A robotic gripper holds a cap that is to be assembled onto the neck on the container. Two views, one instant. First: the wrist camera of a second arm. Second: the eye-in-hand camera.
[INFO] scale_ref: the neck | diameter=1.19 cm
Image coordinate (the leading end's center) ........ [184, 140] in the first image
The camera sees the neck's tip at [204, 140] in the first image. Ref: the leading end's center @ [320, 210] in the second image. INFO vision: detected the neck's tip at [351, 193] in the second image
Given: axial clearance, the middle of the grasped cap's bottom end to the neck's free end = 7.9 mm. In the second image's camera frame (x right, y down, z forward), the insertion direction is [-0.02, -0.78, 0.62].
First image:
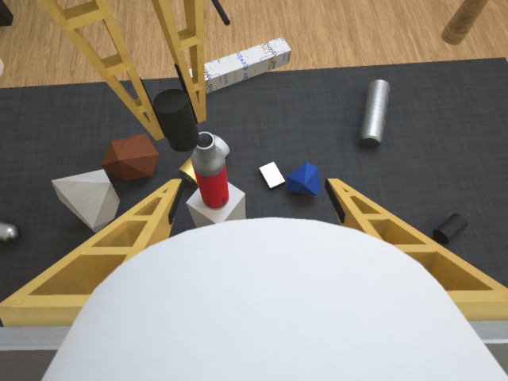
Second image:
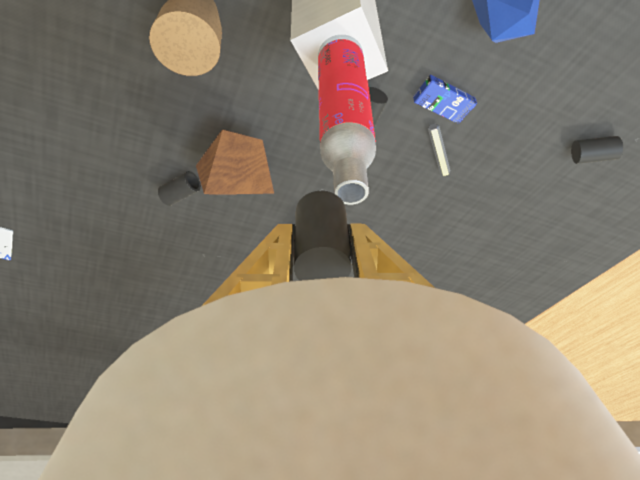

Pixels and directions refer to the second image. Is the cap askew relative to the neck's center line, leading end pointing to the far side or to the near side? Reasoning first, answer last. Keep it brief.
If it were straight, the cap would be seen about 48° from end-on
It's seen about 37° from end-on
Its tail end leans 48 - 37 = 11° to the near side, so its leading end points to the far side
So: far side

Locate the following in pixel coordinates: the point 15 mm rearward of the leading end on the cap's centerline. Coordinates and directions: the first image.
[177, 120]

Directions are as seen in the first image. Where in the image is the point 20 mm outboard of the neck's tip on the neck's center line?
[199, 119]

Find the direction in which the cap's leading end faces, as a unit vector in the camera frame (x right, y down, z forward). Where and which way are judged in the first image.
[0.07, 0.55, 0.83]

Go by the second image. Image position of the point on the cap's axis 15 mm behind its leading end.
[321, 239]

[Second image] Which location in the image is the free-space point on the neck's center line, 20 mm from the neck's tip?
[355, 238]

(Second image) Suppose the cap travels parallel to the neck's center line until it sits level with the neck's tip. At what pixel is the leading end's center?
[320, 193]

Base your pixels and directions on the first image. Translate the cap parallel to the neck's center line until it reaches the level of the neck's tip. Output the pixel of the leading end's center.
[186, 148]

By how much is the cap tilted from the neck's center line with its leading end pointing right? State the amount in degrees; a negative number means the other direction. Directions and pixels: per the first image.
+3

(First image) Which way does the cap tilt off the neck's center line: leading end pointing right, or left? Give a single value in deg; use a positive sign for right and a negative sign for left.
+3
